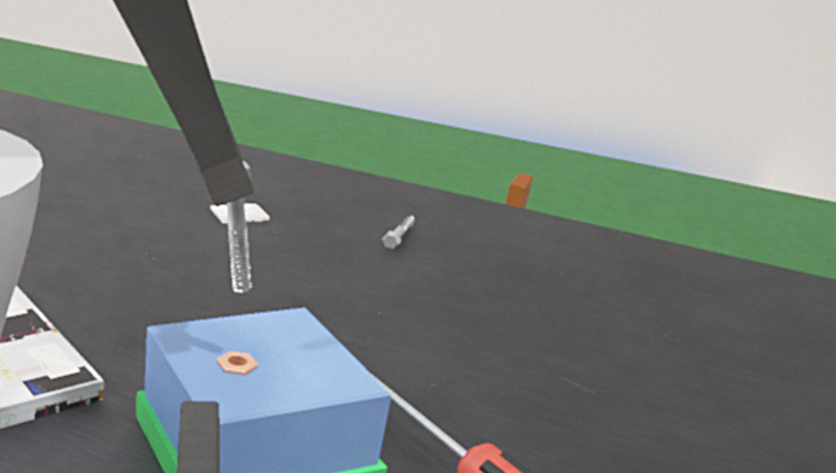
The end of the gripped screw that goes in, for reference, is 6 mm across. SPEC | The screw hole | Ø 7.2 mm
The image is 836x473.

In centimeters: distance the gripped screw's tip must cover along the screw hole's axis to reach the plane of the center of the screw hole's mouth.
2.87 cm
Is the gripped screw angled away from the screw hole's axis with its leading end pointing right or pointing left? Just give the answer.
right
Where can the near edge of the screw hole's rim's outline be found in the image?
[237, 365]
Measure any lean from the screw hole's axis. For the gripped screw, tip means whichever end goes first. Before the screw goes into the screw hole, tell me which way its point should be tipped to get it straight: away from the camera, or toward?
Toward
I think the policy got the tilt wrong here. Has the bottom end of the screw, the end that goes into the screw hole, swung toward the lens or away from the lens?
away
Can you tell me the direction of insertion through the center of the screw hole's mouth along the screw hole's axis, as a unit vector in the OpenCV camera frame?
[-0.08, 0.89, 0.46]
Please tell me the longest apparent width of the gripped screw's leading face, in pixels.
17 px
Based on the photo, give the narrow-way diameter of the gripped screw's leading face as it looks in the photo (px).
9 px
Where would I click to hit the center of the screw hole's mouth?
[237, 360]
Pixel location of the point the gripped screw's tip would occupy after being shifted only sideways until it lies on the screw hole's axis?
[244, 288]
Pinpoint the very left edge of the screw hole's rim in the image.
[227, 359]
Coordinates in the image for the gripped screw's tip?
[242, 288]
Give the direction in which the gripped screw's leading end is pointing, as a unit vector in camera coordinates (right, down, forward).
[0.07, 0.83, 0.56]
